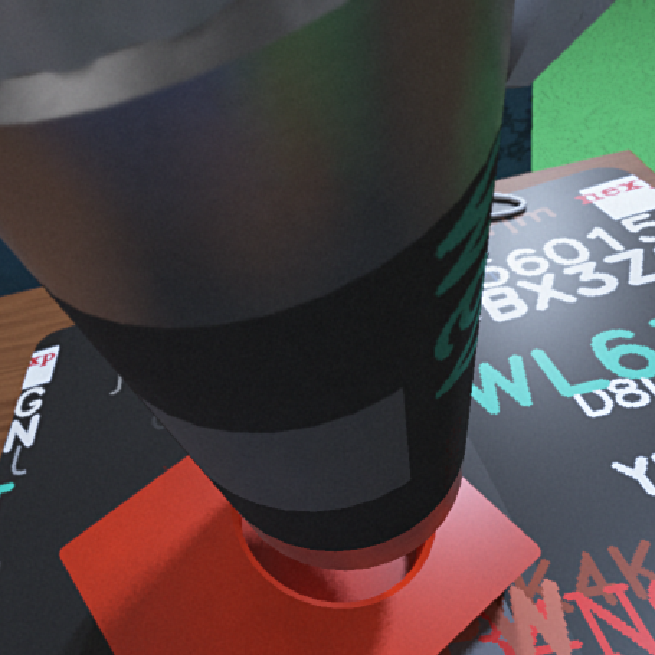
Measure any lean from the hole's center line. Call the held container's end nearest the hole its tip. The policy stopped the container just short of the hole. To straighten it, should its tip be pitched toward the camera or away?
Its tip should be pitched toward the camera.

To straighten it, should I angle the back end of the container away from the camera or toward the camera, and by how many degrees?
Away from the camera, 3 degrees

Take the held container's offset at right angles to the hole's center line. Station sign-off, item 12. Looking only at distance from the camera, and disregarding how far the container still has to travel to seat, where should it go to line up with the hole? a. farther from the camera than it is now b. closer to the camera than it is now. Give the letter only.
a

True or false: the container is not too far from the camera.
True

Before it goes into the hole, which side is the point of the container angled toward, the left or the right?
It's angled toward the right.

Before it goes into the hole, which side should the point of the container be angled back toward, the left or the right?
It should be angled back toward the left.

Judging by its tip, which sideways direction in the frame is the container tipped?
Right
